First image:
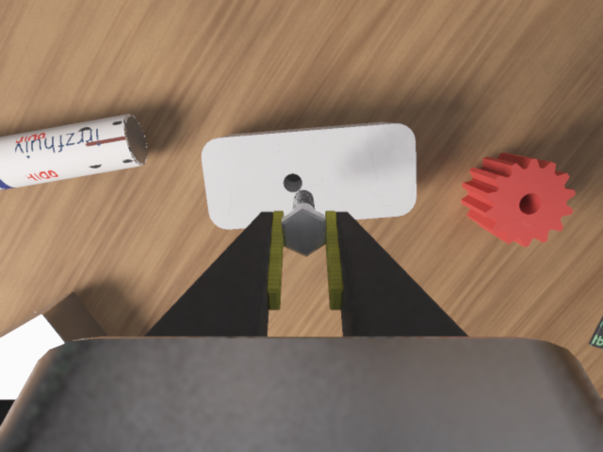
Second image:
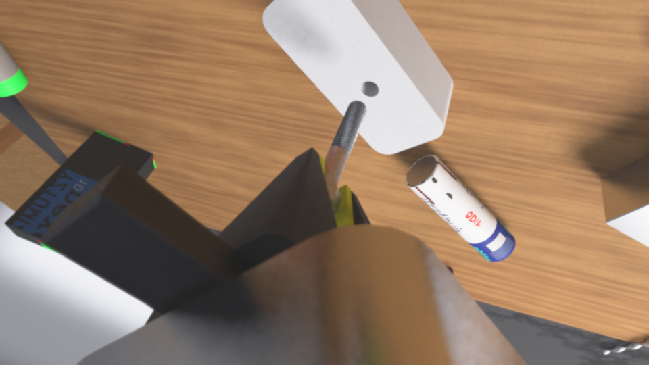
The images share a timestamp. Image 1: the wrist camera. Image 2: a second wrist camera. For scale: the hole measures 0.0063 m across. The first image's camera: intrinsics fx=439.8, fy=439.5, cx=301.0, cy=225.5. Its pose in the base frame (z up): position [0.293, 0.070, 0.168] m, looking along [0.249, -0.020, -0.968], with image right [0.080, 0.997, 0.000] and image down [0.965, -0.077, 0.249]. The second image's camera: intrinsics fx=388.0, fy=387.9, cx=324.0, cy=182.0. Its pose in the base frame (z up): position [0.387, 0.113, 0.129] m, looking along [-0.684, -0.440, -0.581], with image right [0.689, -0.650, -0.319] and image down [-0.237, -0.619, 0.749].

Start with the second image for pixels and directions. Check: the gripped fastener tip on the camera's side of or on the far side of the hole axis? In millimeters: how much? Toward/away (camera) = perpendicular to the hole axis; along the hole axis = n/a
camera's side, 4.1 mm
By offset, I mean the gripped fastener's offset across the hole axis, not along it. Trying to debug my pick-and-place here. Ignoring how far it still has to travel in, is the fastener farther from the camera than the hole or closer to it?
Closer
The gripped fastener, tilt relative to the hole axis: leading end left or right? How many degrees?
0°
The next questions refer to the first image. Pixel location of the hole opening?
(292, 183)
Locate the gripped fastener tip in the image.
(303, 199)
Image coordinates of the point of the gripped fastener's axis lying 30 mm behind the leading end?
(304, 224)
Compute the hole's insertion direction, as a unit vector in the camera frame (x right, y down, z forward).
[0.00, -0.25, 0.97]
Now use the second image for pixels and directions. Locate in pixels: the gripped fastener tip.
(358, 107)
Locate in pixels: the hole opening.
(369, 89)
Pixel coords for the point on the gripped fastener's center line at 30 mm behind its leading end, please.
(327, 180)
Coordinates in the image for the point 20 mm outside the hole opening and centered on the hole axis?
(353, 128)
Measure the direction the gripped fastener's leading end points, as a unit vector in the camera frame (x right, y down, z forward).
[0.32, -0.75, 0.58]
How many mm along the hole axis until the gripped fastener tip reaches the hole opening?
14.9 mm
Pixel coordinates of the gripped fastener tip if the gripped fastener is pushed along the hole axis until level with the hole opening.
(370, 78)
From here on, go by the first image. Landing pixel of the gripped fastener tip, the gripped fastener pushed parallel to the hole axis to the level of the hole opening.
(303, 190)
